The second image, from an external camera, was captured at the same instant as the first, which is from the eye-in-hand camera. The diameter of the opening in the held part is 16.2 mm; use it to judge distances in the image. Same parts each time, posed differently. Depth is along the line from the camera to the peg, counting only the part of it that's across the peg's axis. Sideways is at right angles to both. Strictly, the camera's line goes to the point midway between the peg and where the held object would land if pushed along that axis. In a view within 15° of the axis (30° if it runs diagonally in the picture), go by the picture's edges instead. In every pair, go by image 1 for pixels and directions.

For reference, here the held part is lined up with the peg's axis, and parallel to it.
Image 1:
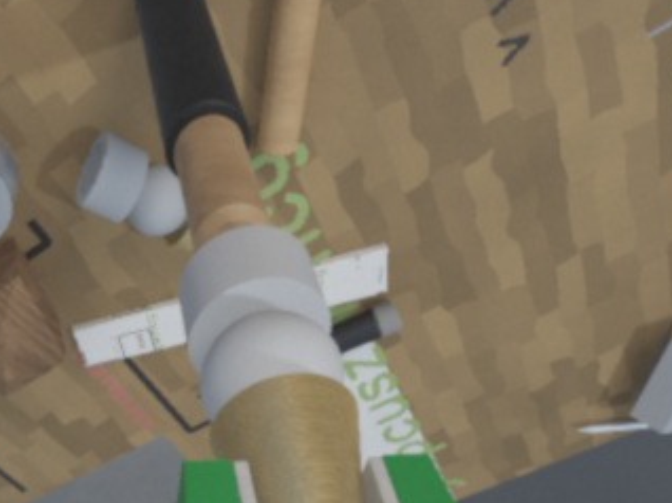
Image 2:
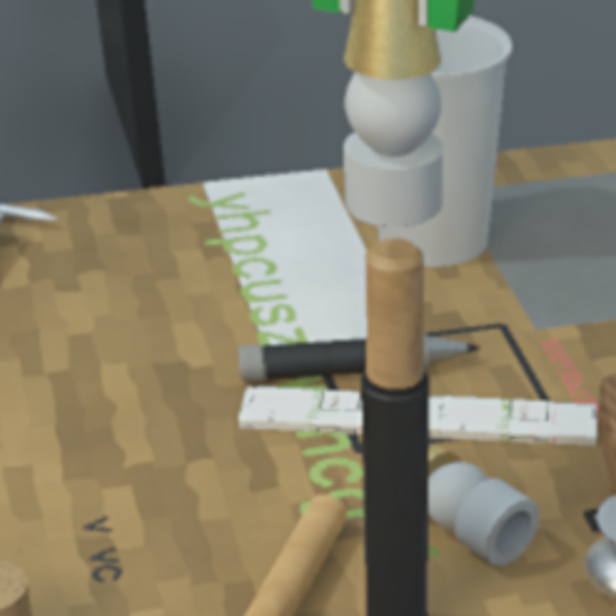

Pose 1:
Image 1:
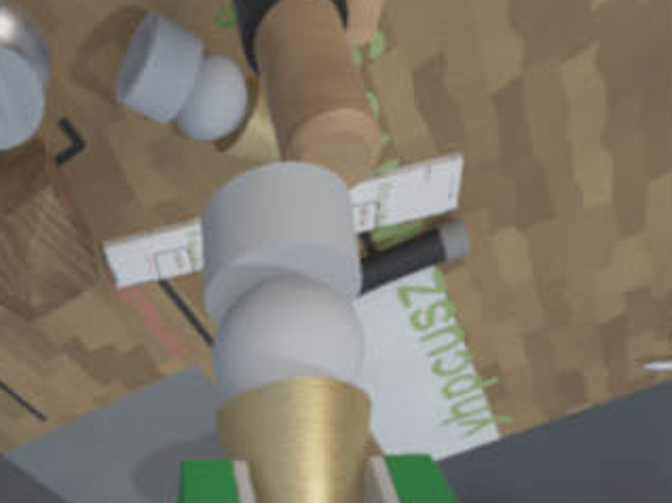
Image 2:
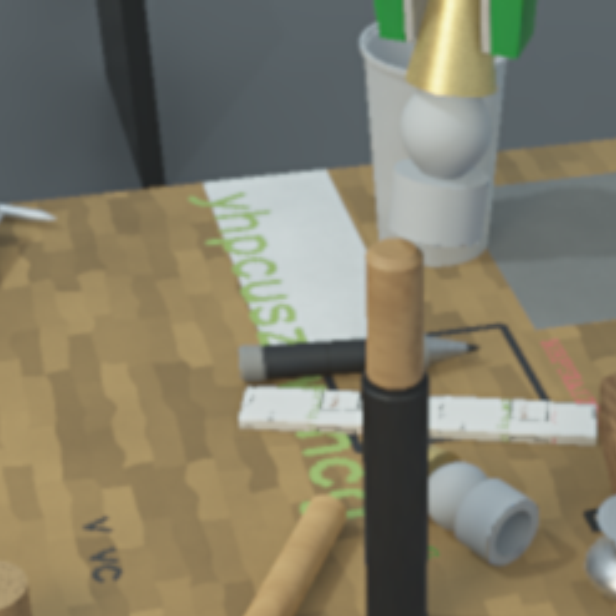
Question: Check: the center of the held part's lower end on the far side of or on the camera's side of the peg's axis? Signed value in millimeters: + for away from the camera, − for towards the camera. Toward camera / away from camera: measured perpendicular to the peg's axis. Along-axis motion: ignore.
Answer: 3
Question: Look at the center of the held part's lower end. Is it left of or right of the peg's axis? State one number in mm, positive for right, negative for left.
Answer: -11
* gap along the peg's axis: 2 mm

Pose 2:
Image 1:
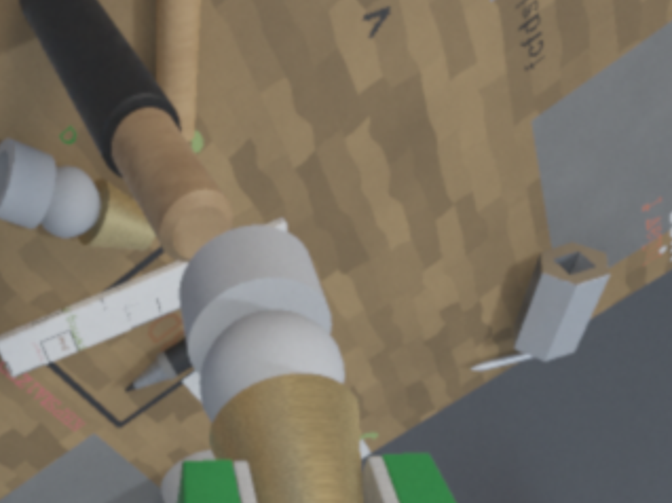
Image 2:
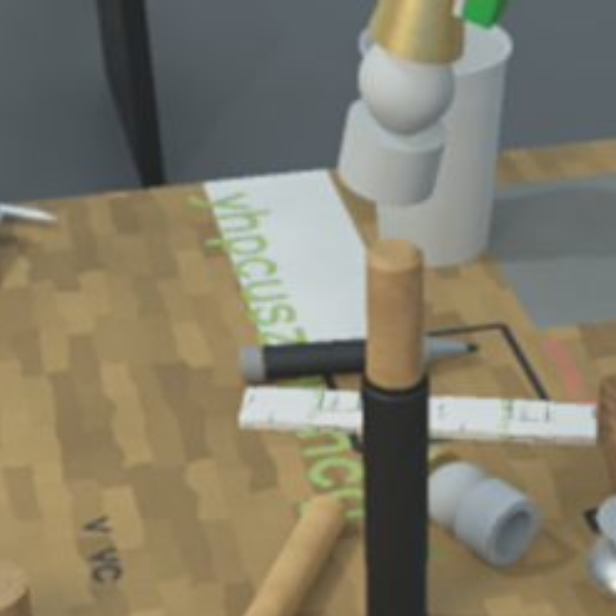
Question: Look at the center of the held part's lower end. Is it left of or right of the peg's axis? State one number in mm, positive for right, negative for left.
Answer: 2
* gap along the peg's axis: 18 mm

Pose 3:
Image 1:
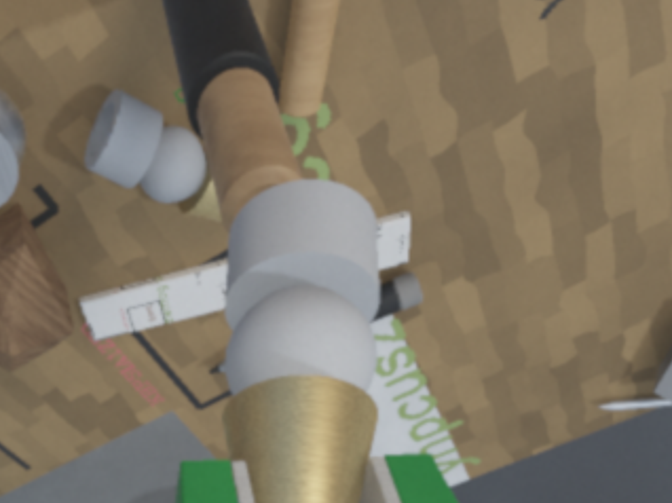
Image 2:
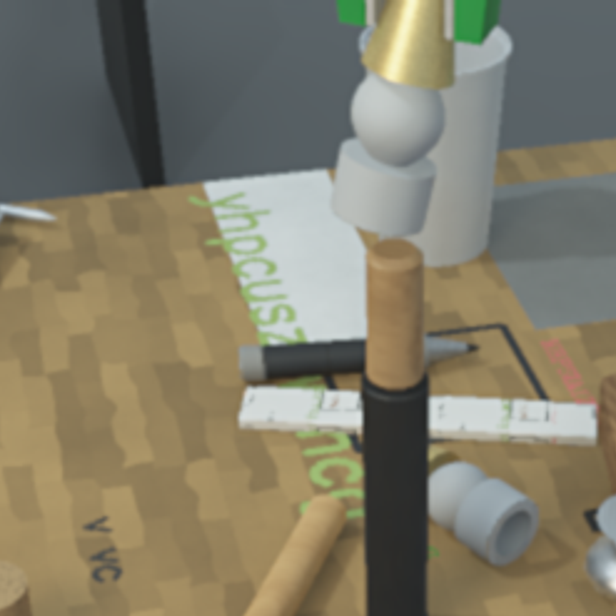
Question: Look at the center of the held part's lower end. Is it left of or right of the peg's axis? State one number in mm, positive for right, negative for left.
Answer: 4
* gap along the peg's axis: 8 mm

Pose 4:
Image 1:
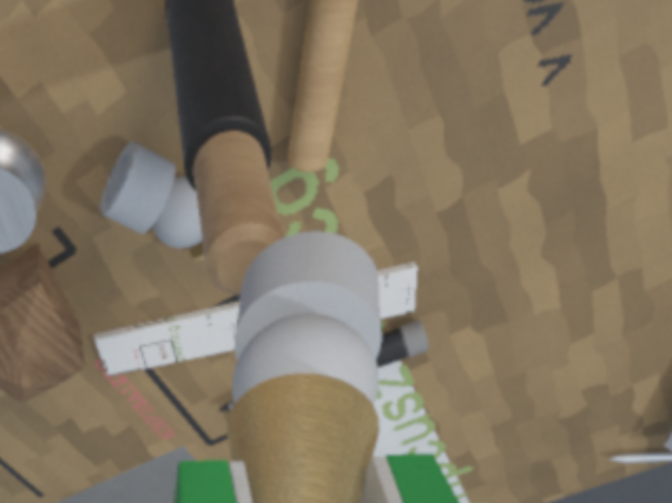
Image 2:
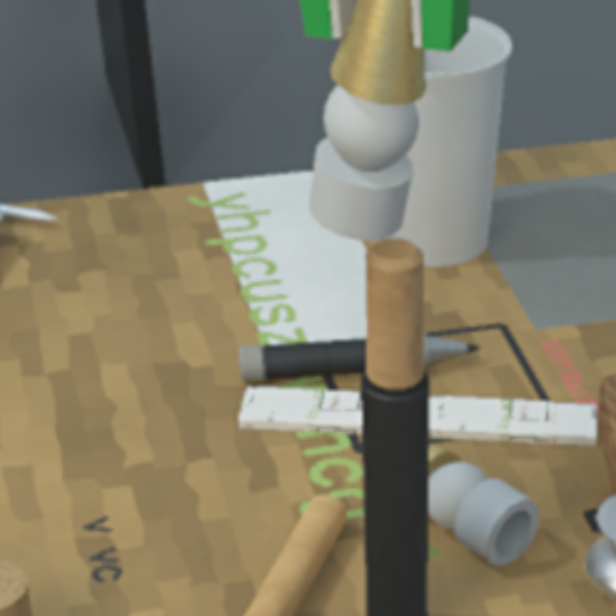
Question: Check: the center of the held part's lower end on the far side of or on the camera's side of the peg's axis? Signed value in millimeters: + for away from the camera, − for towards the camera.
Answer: 4
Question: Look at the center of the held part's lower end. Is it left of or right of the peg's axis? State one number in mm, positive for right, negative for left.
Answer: 9
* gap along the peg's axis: 7 mm
